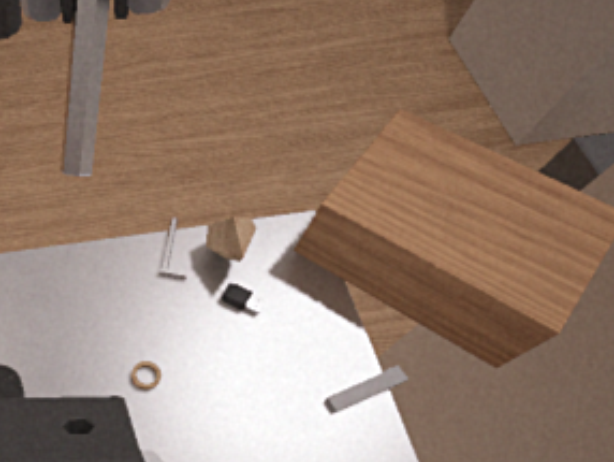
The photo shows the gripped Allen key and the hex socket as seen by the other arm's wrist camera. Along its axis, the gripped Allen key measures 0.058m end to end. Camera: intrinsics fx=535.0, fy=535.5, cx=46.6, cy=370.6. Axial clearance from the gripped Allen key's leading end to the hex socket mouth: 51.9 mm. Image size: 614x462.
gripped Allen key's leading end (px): x=75, y=174
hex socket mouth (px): x=78, y=425
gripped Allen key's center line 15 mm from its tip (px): x=83, y=86
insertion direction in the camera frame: [0.01, 0.89, 0.45]
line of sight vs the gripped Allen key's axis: 84°
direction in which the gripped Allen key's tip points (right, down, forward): [-0.07, 0.89, 0.45]
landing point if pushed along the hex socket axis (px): x=73, y=406
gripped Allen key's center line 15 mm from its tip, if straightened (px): x=76, y=86
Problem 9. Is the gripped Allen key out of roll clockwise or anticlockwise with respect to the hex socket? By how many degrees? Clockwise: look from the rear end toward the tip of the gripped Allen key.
Can't tell exactly from this view: probably between 26° clockwise and 5° anticlockwise. A closer look or another angle would help.
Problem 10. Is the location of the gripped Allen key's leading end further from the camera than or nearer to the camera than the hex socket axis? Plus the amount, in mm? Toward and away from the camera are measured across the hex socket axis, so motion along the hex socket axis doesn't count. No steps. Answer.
further, 8.3 mm
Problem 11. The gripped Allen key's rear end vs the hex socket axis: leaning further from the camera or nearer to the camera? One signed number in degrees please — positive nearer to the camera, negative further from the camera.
0
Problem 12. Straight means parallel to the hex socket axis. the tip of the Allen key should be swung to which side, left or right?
right
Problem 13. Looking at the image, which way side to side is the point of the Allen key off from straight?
Left
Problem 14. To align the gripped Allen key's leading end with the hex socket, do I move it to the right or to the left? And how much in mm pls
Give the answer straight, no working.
right, 1.2 mm
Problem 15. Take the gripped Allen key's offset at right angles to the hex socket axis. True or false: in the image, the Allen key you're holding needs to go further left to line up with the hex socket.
False
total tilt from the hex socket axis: 5°
